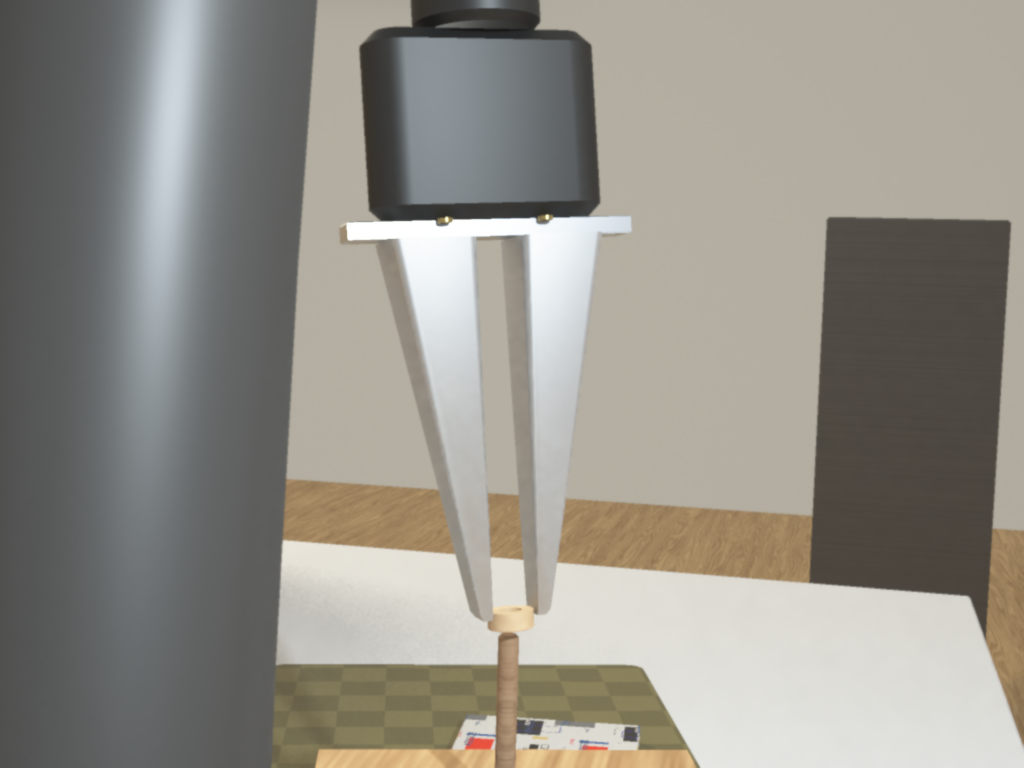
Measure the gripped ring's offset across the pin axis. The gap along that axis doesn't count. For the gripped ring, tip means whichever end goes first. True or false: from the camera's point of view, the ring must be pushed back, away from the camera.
True

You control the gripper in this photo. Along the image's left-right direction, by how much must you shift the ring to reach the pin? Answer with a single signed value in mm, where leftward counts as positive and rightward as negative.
+0.7 mm

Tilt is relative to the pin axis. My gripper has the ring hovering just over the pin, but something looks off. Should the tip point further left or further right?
Further left.

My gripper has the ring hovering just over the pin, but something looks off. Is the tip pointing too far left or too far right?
Too far right.

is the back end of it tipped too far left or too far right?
left

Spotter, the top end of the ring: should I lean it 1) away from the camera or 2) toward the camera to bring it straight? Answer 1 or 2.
2

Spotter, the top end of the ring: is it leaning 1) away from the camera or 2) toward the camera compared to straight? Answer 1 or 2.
1

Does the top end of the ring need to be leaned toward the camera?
Yes
